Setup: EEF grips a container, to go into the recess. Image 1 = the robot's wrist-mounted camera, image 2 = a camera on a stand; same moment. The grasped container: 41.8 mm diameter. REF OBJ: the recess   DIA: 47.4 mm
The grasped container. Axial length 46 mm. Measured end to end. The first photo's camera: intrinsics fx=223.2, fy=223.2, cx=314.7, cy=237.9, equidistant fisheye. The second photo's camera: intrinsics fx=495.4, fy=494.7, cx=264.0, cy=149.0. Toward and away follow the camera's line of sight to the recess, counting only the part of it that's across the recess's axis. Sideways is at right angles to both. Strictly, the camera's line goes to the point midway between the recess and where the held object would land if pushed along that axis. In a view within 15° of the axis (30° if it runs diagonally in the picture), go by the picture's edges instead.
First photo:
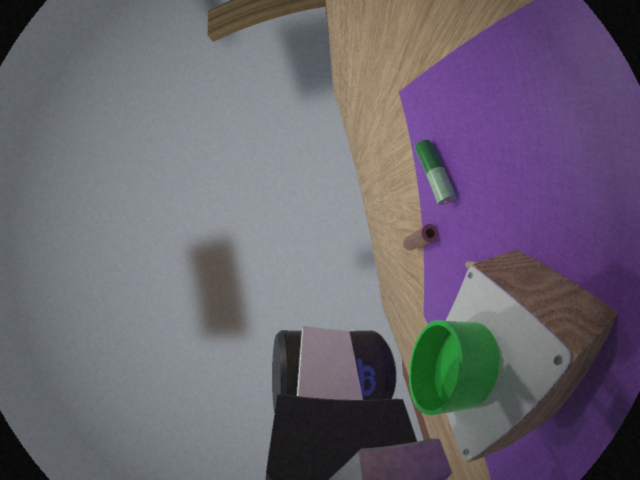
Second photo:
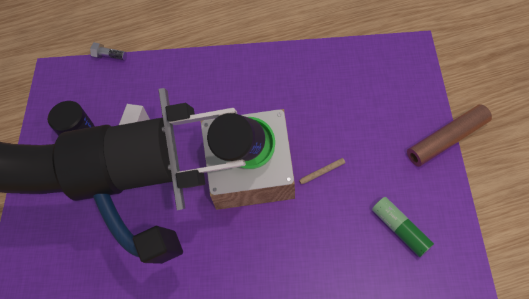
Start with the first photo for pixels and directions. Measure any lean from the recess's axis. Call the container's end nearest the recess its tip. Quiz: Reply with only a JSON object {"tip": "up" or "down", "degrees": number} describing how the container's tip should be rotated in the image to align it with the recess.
{"tip": "down", "degrees": 10}
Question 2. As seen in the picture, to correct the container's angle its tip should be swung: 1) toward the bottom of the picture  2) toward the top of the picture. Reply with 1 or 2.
1
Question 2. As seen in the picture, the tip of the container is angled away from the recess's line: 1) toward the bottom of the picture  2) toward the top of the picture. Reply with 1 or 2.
2
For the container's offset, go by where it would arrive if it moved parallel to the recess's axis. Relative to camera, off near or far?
Near
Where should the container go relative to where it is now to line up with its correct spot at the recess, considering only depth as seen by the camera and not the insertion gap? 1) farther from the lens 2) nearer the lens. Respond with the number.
1
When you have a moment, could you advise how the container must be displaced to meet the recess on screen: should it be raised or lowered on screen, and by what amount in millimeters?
Raised, 2.5 mm
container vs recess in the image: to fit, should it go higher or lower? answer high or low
high
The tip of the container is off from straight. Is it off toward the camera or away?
away
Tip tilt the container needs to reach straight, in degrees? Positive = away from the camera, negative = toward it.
-10°
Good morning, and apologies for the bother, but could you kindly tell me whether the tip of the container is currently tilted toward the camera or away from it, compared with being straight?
Away
